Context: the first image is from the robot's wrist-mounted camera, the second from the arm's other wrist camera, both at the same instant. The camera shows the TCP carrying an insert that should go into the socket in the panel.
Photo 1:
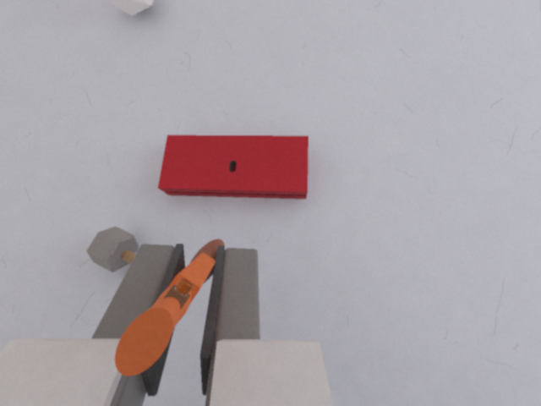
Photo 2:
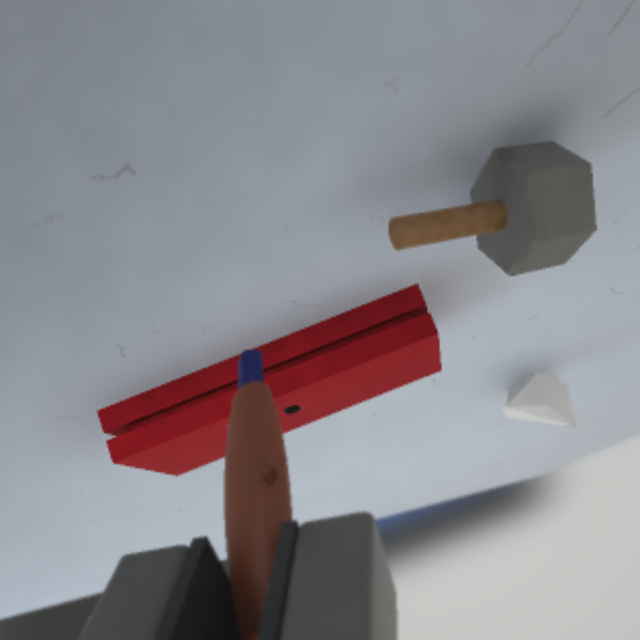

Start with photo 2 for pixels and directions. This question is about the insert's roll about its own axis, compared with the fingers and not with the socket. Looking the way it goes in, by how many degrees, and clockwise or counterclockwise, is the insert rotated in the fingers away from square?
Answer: It's rotated 31° clockwise away from square.

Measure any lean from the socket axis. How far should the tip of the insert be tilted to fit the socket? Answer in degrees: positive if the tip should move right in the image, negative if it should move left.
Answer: -14°

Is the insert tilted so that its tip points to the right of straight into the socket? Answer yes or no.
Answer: yes

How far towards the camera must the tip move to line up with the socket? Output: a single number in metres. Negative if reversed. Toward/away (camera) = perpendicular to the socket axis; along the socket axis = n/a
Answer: -0.0398

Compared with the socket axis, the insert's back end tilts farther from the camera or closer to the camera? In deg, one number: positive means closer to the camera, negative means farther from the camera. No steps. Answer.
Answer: 10

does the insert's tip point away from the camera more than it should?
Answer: yes

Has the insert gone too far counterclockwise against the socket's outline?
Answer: No

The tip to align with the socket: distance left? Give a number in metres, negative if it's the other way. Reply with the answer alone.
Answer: -0.0040

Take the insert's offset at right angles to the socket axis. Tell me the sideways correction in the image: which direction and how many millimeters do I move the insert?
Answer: Right, 4.0 mm

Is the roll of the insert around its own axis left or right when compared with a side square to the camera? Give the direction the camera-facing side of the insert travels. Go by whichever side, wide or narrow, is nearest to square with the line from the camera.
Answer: right

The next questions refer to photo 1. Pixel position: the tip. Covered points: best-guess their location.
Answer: [213, 252]

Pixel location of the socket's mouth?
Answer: [232, 166]

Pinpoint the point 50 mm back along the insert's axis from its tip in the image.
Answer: [191, 280]

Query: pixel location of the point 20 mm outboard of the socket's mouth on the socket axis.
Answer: [221, 145]

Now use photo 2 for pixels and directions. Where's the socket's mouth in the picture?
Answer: [292, 409]

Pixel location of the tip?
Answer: [249, 358]

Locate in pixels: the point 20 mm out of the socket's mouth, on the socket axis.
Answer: [323, 495]

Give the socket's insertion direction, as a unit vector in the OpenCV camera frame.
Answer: [-0.37, -0.91, 0.17]

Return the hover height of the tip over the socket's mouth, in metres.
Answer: 0.0020 m

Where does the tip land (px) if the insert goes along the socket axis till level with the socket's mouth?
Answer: [245, 346]

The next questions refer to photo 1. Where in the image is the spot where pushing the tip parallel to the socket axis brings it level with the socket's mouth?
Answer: [215, 252]
